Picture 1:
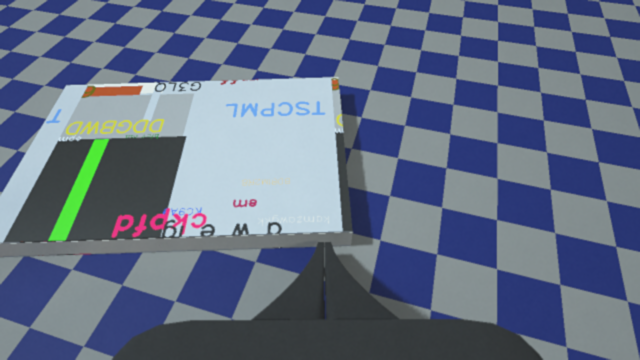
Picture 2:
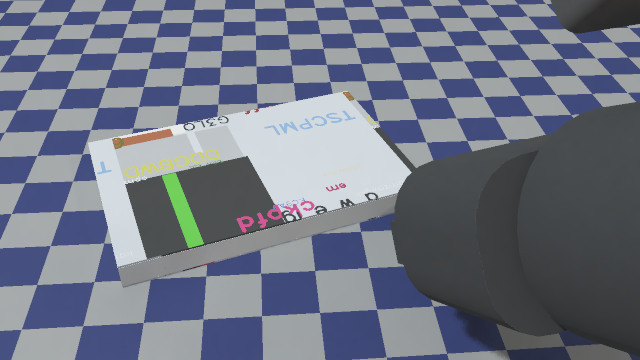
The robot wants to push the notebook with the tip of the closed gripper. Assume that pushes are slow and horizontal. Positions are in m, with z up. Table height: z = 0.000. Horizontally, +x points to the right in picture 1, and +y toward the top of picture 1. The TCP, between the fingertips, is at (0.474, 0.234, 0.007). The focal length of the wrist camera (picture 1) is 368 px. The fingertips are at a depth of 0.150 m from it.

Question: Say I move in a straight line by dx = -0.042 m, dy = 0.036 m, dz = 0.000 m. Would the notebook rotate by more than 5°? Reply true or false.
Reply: true

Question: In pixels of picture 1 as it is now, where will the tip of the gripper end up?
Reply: (233, 184)
